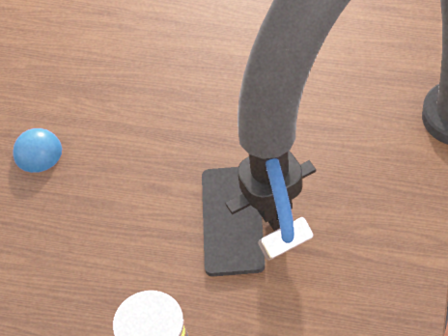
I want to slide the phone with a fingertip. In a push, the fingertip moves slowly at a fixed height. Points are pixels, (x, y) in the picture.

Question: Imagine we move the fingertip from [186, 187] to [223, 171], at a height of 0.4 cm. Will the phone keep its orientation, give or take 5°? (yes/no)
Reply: no
